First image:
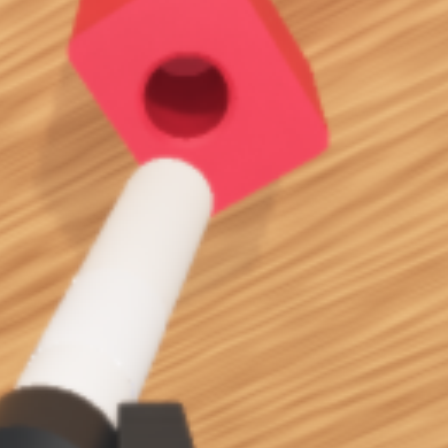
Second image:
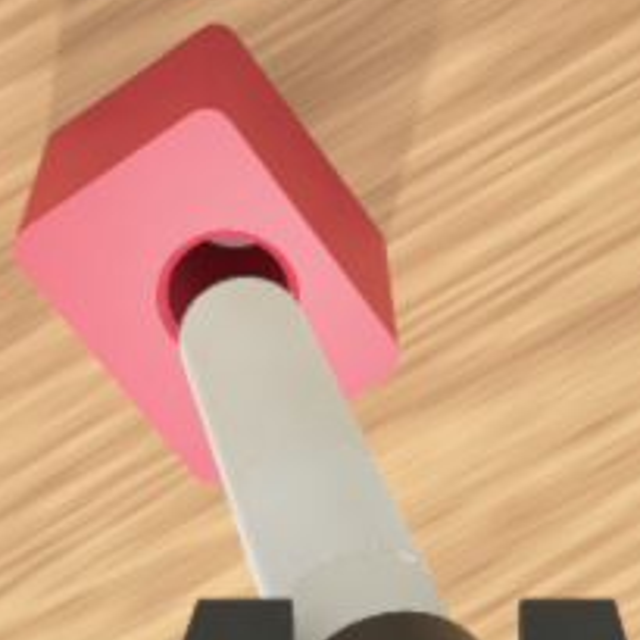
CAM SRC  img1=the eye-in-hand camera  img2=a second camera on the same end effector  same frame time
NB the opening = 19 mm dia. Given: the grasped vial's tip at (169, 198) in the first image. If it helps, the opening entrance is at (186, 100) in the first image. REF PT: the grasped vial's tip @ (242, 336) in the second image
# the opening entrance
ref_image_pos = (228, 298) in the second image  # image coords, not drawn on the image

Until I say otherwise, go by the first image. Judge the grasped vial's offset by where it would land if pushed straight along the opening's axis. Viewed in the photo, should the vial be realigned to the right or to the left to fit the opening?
Right

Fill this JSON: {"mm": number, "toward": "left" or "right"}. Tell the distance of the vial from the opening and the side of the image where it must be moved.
{"mm": 3.4, "toward": "right"}

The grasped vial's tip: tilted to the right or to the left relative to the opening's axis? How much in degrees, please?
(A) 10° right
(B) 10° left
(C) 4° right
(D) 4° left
A

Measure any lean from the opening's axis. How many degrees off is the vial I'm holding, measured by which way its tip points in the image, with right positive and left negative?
10°

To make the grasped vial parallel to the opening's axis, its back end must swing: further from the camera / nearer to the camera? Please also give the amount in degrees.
0°

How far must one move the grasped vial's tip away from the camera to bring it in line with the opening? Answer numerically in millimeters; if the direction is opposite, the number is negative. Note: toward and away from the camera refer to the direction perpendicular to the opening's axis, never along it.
-8.6

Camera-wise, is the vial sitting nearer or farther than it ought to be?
farther
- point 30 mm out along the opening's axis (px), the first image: (186, 147)
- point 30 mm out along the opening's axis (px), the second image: (223, 377)
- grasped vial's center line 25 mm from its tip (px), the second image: (272, 409)
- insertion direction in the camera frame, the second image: [-0.07, -0.46, 0.88]
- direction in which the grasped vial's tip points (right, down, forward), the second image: [-0.24, -0.45, 0.86]
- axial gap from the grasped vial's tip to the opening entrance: 36.2 mm
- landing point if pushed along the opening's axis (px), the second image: (246, 243)
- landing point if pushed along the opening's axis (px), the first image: (170, 137)

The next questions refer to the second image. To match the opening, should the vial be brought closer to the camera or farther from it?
Farther

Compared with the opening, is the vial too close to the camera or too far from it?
Too close
